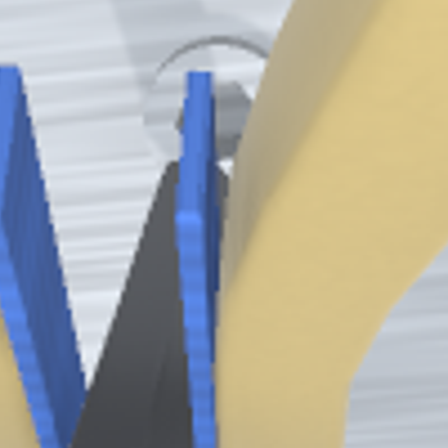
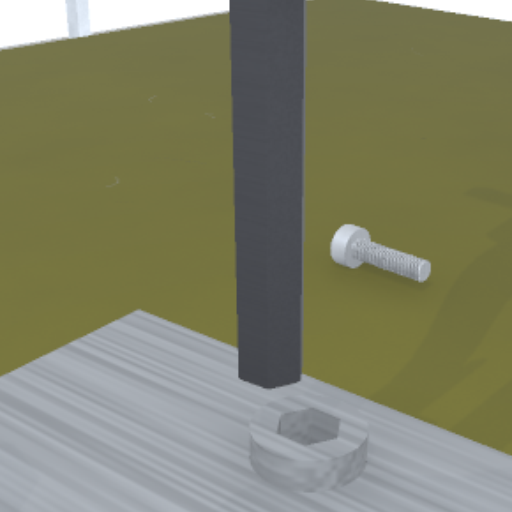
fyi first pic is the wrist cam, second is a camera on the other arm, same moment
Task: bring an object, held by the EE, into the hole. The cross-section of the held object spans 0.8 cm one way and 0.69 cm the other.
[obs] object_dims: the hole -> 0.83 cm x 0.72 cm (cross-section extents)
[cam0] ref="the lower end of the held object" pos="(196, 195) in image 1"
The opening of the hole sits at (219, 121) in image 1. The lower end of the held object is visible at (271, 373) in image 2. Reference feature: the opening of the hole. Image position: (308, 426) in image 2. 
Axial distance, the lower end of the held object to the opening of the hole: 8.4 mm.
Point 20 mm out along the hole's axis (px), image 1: (206, 177)
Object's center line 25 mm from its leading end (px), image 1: (173, 288)
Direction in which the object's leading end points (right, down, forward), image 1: [0.07, -0.37, 0.93]
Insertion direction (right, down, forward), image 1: [0.06, -0.36, 0.93]
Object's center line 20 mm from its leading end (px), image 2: (270, 206)
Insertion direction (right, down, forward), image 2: [0.00, 0.89, 0.45]
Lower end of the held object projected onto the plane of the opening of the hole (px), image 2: (271, 436)
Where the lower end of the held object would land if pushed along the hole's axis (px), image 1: (202, 171)
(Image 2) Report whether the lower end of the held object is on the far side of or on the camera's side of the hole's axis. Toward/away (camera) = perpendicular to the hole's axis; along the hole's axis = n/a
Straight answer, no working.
Camera's side
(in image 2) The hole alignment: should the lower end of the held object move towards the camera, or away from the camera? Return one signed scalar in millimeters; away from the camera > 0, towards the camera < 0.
2.3
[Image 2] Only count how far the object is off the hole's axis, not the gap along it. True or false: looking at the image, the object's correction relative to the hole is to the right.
True
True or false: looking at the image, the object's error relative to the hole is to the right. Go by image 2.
False
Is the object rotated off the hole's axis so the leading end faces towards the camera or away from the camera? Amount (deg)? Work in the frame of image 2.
0°
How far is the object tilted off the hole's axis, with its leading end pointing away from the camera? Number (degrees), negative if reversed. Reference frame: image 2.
0
